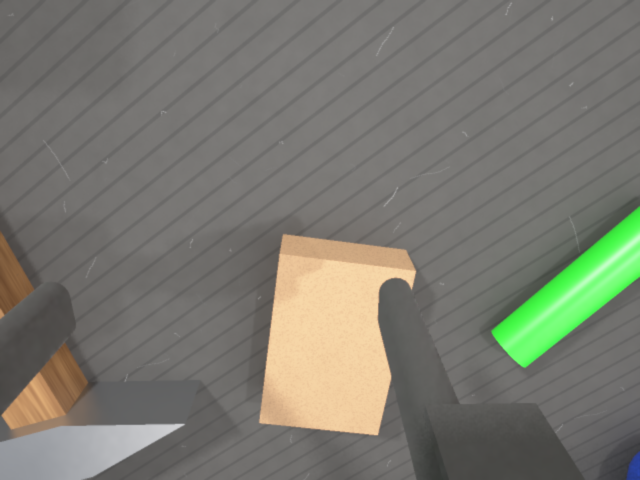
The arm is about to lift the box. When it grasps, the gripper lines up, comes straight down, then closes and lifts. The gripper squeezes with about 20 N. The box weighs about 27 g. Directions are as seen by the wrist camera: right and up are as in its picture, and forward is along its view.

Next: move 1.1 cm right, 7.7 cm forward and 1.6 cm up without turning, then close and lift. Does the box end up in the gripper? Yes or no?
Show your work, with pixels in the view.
Open fingertips: [190, 245] and [382, 243]
Their height above the table: 0.4 cm
Way in: a finger hits the box at [390, 269].
Answer: No
